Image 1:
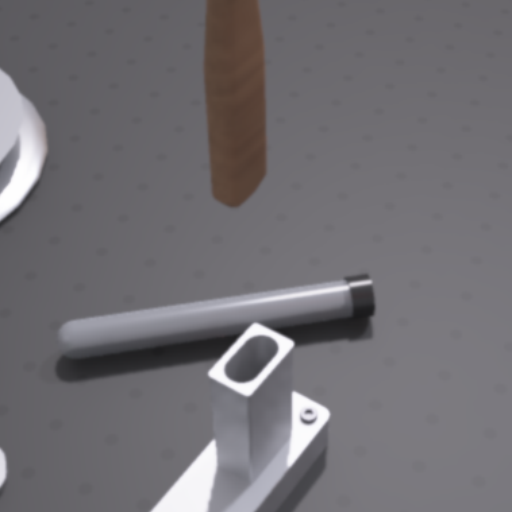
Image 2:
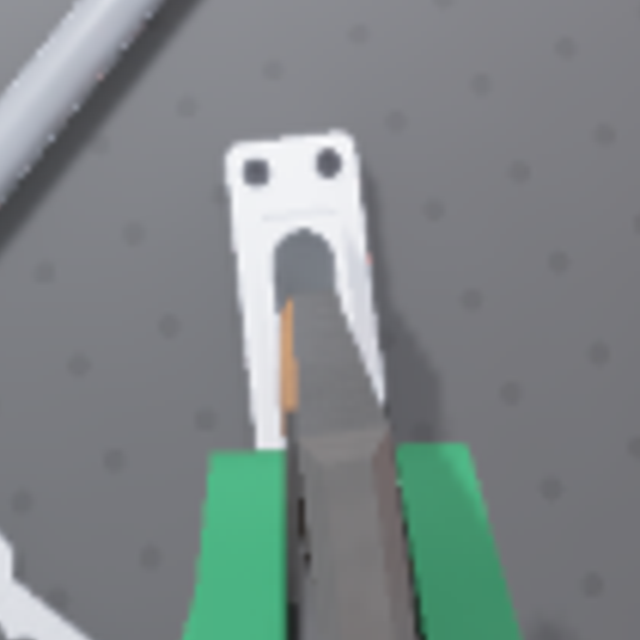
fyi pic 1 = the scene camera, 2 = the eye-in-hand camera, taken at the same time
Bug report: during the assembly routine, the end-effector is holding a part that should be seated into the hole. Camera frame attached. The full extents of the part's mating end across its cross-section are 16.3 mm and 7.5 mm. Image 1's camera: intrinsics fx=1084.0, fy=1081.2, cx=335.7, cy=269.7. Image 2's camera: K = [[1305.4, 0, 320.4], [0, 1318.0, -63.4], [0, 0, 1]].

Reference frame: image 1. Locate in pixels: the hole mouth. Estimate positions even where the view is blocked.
(251, 358)
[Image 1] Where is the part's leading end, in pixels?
(240, 194)
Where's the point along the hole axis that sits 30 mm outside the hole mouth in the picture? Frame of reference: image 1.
(248, 283)
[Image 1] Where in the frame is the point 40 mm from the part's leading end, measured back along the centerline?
(234, 50)
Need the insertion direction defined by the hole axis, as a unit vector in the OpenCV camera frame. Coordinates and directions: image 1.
[-0.03, 0.70, 0.72]
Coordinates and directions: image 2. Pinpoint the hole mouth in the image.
(306, 290)
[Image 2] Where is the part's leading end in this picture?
(317, 363)
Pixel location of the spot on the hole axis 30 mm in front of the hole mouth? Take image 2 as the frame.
(309, 311)
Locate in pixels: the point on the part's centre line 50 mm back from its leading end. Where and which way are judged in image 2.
(331, 465)
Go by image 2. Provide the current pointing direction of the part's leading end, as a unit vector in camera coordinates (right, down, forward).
[-0.02, 0.17, 0.99]
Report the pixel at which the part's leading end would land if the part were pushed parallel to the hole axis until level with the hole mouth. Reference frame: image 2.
(308, 304)
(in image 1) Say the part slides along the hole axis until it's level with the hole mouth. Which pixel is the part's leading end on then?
(247, 363)
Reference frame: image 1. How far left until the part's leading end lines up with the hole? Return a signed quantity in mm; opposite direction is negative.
-1.2
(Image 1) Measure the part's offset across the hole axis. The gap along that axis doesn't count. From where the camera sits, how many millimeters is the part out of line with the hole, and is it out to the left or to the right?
1.2 mm, to the left
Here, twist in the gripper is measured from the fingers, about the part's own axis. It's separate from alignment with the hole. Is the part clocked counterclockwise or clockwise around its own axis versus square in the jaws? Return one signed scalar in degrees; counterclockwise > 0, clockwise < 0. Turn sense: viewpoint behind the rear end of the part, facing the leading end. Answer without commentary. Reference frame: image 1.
5
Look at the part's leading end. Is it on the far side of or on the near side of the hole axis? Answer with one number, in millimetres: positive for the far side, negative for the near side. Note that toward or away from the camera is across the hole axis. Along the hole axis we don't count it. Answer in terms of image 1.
-1.8
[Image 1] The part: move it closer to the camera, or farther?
Farther
